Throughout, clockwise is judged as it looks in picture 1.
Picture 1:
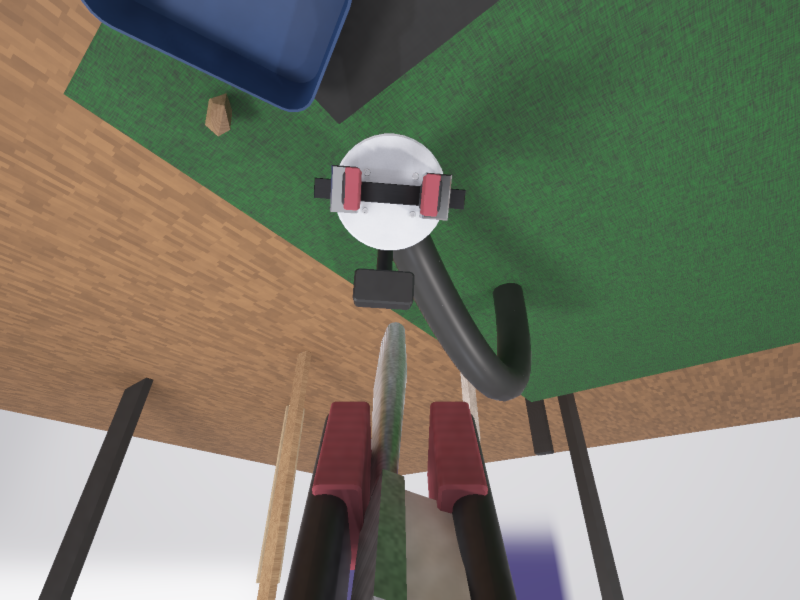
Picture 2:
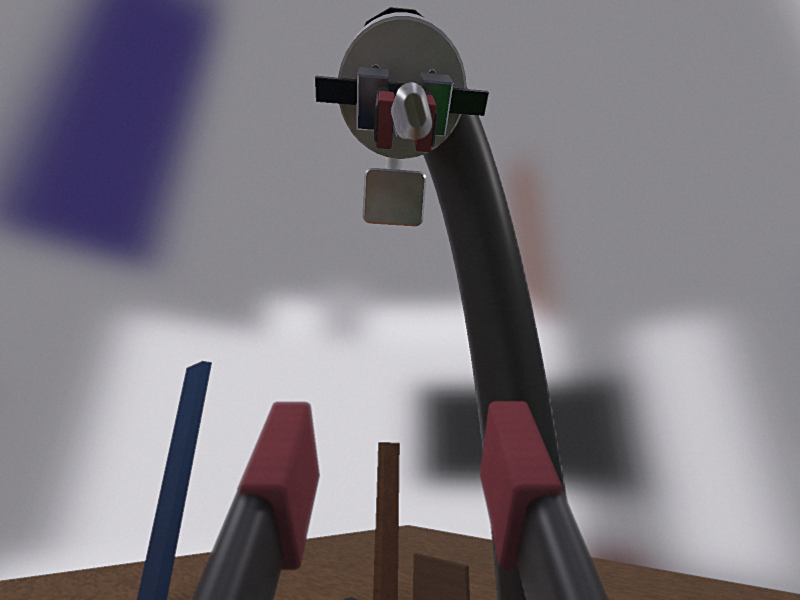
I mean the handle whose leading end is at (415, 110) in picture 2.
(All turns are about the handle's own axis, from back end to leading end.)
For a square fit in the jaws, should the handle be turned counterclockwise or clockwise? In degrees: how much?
20.7° counterclockwise
